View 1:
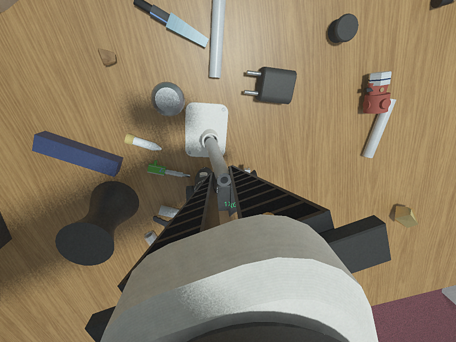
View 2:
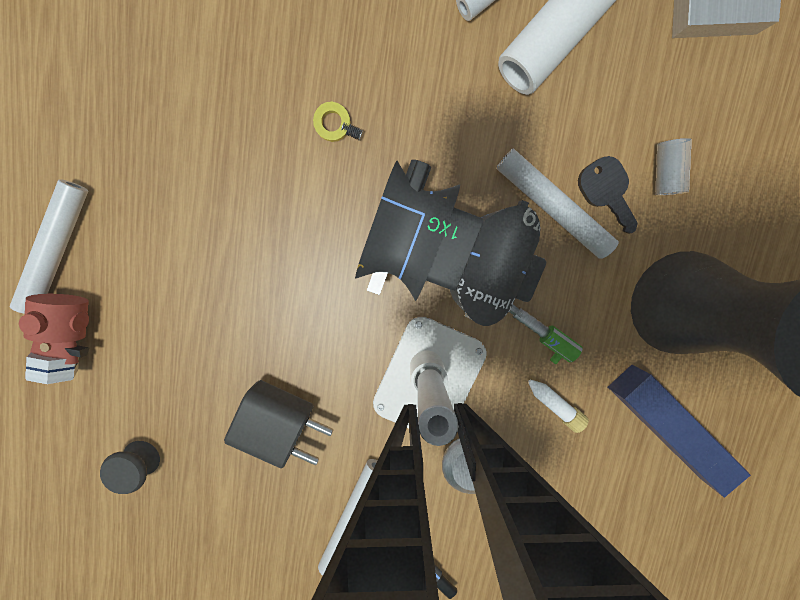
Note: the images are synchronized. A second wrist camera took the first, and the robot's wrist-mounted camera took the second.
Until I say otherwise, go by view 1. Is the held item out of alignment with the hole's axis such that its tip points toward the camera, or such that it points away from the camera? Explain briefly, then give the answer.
If it were straight, the held item would be seen about 16° from end-on
It's seen about 25° from end-on
Its back end leans 25 - 16 = 9° away from the camera, so its tip points toward the camera
=> toward

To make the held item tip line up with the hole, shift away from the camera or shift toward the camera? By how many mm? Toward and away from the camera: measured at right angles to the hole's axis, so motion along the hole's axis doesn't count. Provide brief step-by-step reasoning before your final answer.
View 1: tip at (211, 143), hole at (210, 141)
View 2: tip at (429, 381), hole at (429, 380)
Let g be the gap along the axis, d the offset away from view 1's camera, and s the offset to the right in view 1
s ≈ 0.1 mm
In view 1 it looks 1.2 mm out along the axis: 0.26 g + 0.96 d = 1.2
In view 2 it looks 0.5 mm out along the axis: 0.35 g - 0.86 d - 0.38 s = 0.5
Solving: g = 2.8 mm, d = 0.5 mm
=> toward, 0.5 mm

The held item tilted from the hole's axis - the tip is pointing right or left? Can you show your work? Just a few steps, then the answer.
Tip at (211, 143)
50 mm back along its center line: (219, 166)
If it were straight, that would be at (213, 158)
The difference has a component of 4.4 px right
At about 1.16 px/mm, that's 4.4 / 1.16 = 3.8 mm
Its back end leans asin(3.8 / 50) = 4° that way, so its tip points left
=> left

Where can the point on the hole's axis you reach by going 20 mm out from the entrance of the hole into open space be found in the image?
(211, 147)

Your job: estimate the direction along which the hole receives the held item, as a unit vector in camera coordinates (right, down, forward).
[-0.12, -0.38, 0.92]

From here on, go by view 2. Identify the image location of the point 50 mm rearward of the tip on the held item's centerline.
(434, 407)

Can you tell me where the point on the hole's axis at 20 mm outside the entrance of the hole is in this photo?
(432, 396)

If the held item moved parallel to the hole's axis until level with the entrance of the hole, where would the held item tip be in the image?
(429, 379)

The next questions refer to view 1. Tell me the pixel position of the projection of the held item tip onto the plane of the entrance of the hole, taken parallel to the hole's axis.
(210, 142)

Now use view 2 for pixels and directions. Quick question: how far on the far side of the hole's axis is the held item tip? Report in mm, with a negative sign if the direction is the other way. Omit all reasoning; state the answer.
-0.5
